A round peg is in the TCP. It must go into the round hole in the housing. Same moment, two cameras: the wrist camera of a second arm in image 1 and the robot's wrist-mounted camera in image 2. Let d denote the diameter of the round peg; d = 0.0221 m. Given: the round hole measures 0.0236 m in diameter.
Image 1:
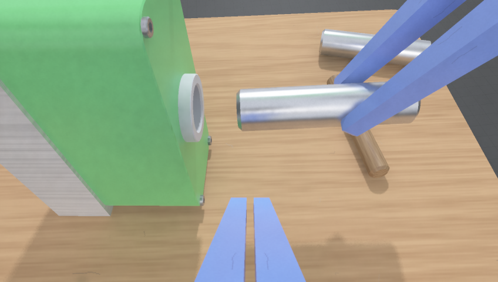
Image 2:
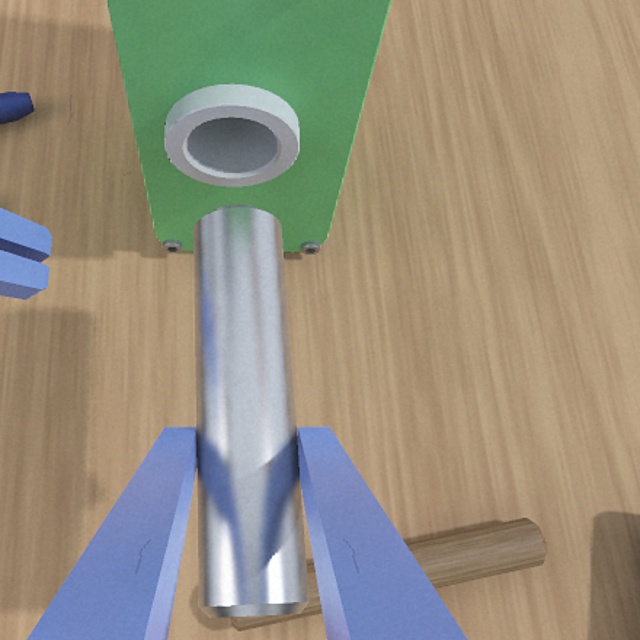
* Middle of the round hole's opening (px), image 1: [198, 108]
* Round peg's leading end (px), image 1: [237, 110]
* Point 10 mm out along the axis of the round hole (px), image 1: [217, 108]
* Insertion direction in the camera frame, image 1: [-1.00, 0.00, 0.04]
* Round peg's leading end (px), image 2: [237, 224]
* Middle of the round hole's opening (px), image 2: [232, 149]
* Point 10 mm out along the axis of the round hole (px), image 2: [231, 182]
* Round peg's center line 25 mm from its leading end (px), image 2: [241, 315]
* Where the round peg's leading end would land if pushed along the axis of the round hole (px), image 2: [237, 157]
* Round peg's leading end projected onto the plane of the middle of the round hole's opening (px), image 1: [199, 110]
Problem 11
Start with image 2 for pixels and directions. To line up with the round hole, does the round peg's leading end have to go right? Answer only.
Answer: No
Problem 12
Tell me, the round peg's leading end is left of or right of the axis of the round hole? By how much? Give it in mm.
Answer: 1.5 mm right
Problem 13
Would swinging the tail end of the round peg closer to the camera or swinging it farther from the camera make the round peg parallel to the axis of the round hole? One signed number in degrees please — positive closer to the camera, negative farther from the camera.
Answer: -0.9
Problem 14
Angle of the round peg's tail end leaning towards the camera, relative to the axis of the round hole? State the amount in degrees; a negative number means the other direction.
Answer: 0.9
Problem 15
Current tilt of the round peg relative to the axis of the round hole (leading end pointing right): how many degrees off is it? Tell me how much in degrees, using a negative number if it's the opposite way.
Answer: -2.5
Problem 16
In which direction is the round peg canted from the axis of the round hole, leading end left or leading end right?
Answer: Left
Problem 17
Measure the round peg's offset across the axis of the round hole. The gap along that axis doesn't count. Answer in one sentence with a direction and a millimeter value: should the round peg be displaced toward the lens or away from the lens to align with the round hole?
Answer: It should be displaced 3.5 mm toward the lens.
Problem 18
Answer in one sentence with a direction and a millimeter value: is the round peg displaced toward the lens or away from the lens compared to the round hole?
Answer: It is displaced 3.5 mm away from the lens.
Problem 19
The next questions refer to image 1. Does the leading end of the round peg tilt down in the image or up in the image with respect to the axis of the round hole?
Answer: Down
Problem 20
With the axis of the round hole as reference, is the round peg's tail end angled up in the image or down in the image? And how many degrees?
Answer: 2.4 deg up
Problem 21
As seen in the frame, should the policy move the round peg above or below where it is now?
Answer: Above
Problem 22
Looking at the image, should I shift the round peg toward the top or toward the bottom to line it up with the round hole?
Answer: Shift it toward the top of the image.
